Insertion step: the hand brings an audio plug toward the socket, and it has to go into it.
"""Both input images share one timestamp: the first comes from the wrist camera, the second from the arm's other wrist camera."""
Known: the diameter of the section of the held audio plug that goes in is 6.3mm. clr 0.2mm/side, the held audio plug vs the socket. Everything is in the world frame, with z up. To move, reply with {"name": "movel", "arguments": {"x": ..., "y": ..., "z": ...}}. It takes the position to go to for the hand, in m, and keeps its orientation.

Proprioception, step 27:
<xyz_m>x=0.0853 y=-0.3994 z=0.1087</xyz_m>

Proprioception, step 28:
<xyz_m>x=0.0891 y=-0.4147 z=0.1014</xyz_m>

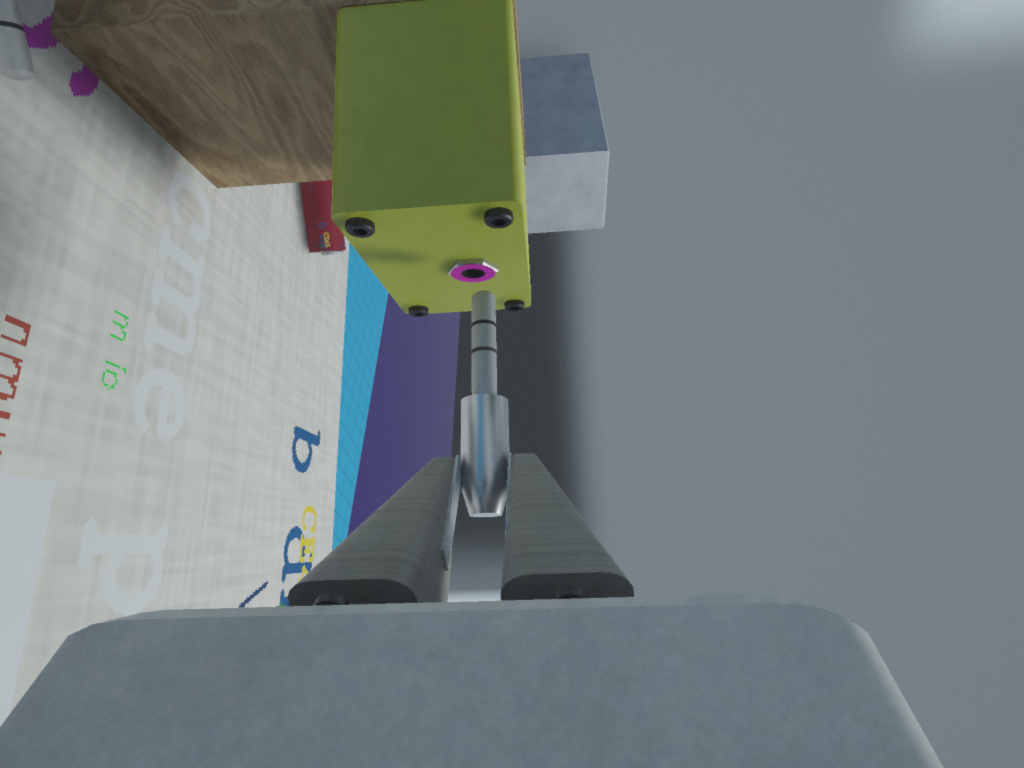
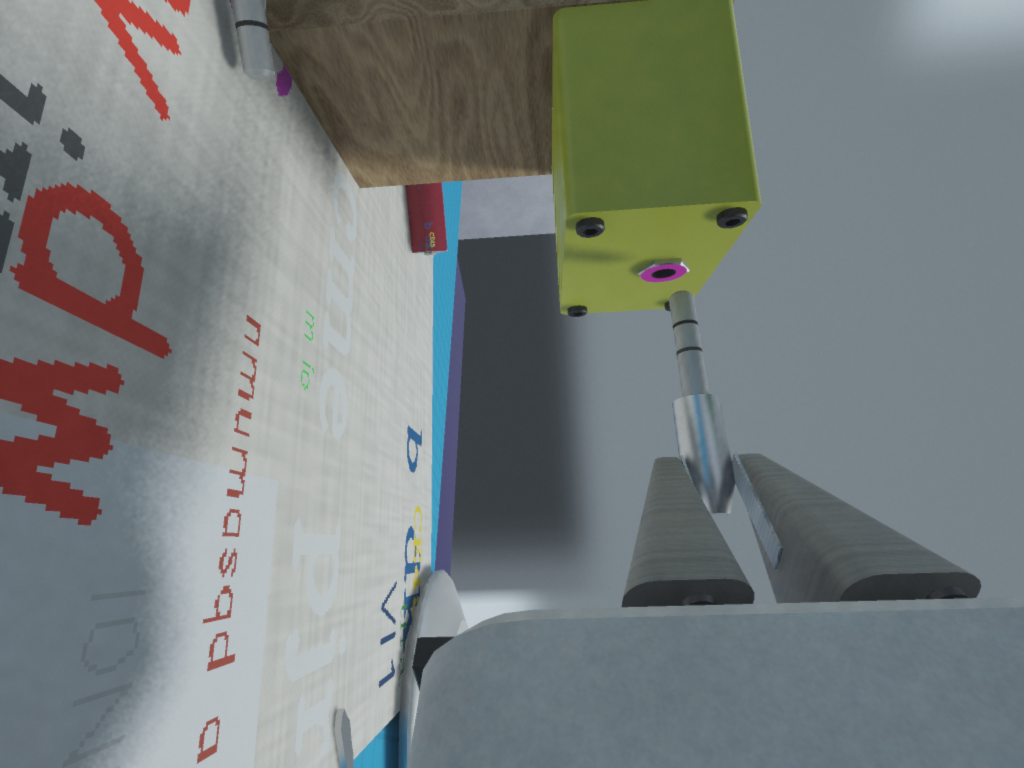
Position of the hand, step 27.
x=0.0853 y=-0.3994 z=0.1087
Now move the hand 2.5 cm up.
{"name": "movel", "arguments": {"x": 0.0891, "y": -0.4147, "z": 0.1264}}
